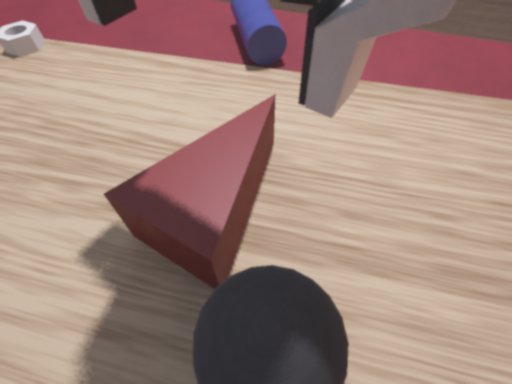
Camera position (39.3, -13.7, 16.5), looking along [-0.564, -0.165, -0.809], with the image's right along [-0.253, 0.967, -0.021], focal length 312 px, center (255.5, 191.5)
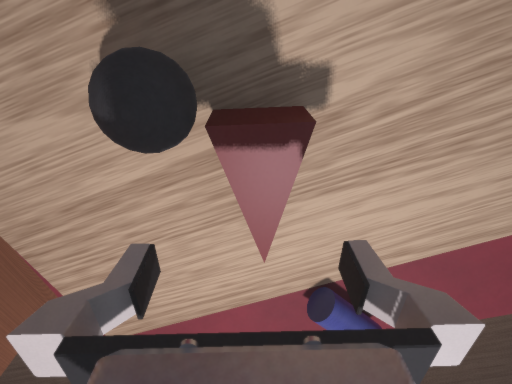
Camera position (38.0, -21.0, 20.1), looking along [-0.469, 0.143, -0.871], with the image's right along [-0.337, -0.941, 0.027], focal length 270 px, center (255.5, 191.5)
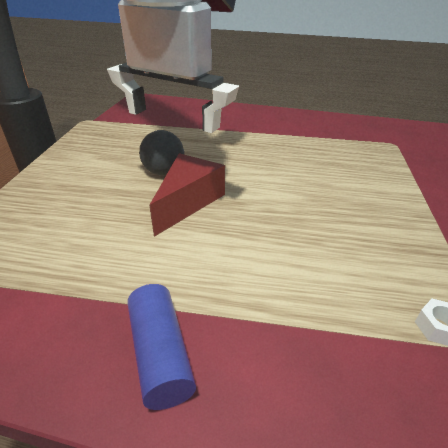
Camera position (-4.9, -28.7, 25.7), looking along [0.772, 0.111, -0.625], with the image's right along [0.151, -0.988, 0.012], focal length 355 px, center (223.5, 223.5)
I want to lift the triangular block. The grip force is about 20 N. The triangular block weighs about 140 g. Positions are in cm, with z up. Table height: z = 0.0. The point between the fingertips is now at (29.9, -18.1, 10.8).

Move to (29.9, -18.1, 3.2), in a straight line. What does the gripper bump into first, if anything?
Nothing

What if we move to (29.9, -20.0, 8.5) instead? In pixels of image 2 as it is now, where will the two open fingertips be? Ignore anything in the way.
(202, 216) and (361, 214)

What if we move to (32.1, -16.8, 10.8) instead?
(105, 231) and (301, 228)
